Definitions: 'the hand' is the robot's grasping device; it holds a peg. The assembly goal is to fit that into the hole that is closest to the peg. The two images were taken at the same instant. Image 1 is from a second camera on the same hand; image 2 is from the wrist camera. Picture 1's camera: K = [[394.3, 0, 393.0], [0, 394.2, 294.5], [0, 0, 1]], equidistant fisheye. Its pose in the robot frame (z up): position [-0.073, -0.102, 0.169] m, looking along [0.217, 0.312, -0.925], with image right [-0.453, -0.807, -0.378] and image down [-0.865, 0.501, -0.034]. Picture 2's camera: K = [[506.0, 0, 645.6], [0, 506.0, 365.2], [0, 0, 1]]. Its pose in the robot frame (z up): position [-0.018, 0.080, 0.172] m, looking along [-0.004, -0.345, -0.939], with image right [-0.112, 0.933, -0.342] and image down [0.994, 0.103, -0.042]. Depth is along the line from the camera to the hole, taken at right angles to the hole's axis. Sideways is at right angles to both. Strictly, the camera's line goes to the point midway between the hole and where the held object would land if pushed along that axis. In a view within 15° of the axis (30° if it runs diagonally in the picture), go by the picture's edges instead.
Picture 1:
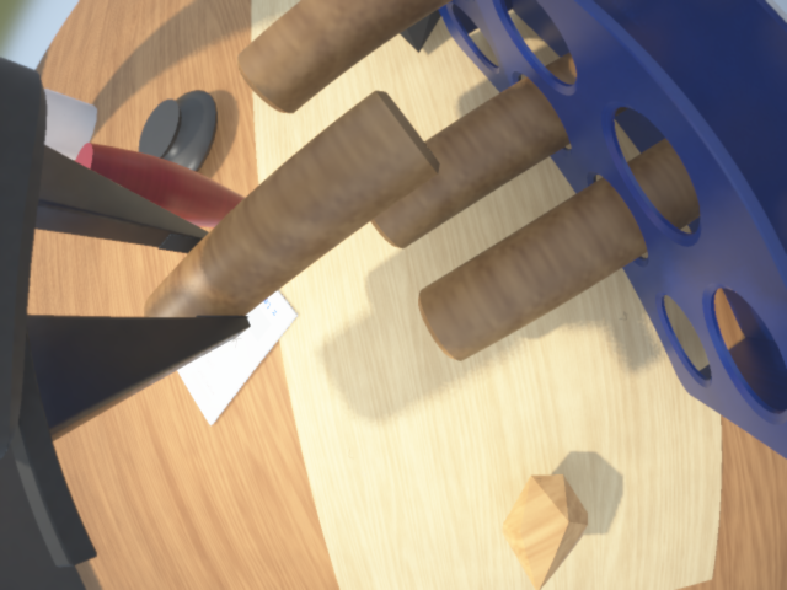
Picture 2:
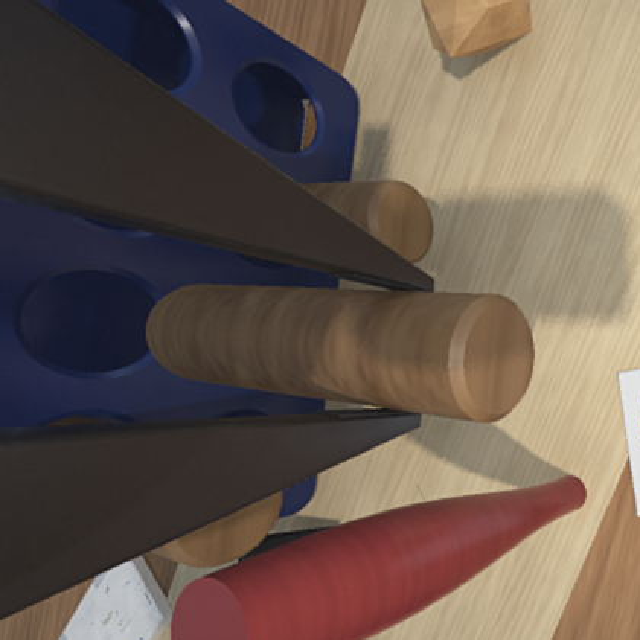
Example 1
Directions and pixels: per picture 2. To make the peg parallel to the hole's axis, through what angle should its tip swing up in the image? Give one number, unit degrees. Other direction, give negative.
1
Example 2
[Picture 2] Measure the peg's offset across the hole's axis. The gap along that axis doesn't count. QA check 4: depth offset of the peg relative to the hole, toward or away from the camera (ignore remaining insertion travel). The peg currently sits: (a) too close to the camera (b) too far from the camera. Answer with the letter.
b
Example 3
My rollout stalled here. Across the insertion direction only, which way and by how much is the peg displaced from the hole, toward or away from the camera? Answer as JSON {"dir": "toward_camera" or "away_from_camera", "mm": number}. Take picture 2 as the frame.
{"dir": "away_from_camera", "mm": 6}
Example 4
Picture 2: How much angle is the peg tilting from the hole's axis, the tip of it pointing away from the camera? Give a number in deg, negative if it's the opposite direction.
1
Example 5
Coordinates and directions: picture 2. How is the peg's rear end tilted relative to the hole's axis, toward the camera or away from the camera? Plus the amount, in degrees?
Toward, 1°
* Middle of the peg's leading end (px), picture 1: [413, 127]
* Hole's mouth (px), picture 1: [532, 36]
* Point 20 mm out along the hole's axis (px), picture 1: [470, 73]
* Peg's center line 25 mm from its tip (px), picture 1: [341, 180]
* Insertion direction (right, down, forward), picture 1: [0.81, -0.50, -0.31]
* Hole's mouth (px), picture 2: [100, 322]
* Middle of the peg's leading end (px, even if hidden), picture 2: [203, 332]
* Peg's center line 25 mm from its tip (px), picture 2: [257, 337]
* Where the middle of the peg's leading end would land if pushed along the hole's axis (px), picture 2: [125, 322]
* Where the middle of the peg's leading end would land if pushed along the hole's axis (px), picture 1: [535, 51]
